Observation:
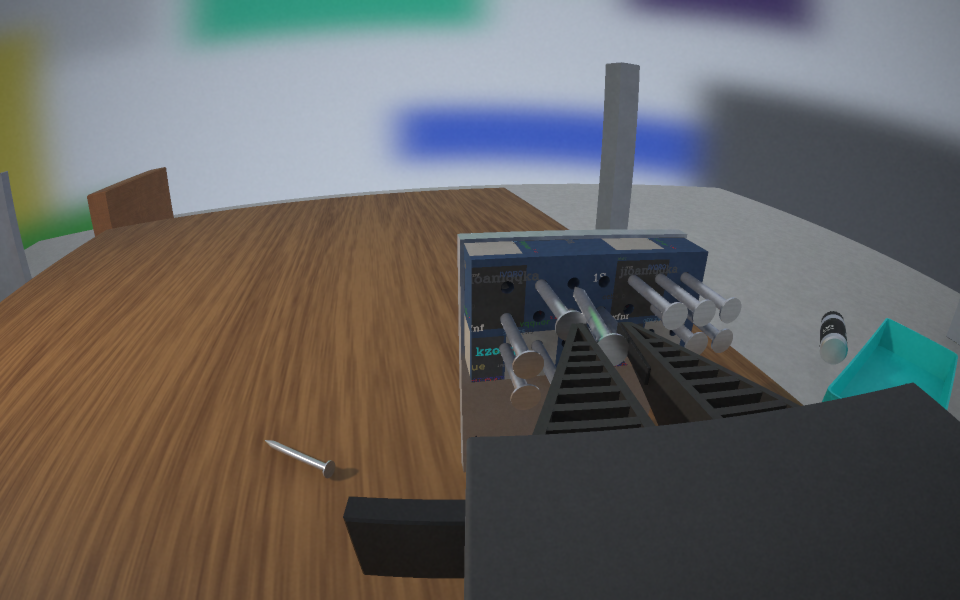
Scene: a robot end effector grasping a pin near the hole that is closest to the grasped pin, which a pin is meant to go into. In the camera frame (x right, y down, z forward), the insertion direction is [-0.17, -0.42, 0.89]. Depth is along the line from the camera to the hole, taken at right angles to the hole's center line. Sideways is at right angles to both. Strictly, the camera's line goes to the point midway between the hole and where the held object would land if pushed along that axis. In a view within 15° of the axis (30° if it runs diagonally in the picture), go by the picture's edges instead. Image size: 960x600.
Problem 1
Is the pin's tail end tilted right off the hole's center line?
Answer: No
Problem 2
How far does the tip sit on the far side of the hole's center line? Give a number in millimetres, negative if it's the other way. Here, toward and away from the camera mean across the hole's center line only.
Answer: 1
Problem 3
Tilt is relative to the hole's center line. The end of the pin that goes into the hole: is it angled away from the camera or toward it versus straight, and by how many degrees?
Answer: Away from the camera, 8°
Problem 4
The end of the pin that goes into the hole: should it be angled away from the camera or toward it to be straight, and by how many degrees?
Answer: Toward the camera, 8°
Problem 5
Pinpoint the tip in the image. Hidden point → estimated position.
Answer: (575, 287)
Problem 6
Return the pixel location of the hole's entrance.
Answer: (573, 283)
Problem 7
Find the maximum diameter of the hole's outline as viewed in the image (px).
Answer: 13
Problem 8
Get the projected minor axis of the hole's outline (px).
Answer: 11
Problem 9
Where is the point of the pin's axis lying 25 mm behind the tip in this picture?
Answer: (588, 310)
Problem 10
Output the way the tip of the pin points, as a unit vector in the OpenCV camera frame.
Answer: [-0.01, -0.38, 0.92]
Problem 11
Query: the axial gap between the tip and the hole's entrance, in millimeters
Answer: 3
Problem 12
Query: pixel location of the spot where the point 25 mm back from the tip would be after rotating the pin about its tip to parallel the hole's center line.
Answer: (598, 312)
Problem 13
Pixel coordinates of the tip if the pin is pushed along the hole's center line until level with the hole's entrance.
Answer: (573, 285)
